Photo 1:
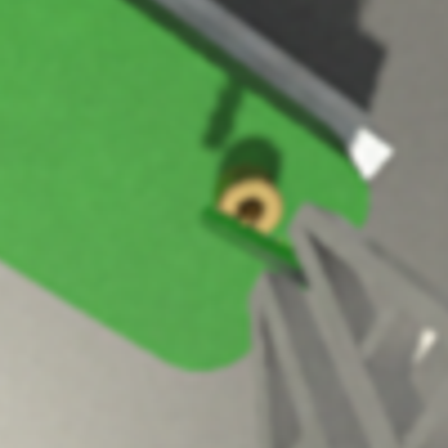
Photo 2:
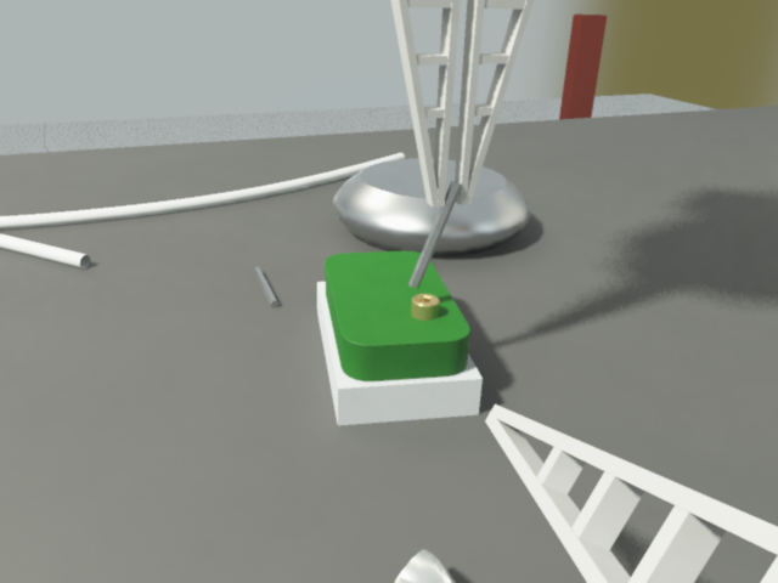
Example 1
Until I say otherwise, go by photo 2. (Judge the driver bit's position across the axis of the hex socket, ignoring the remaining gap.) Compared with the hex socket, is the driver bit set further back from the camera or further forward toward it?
Further back
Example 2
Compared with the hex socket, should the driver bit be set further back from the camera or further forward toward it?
Further forward
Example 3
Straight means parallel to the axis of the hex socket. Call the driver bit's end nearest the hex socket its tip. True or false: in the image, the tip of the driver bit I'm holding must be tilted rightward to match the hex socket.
True
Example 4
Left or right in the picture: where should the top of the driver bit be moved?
Left
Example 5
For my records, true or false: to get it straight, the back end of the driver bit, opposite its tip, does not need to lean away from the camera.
True
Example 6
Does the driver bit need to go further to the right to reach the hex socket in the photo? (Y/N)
Y
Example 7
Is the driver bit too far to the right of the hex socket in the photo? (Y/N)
N
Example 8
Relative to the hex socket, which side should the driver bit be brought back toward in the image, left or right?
Right
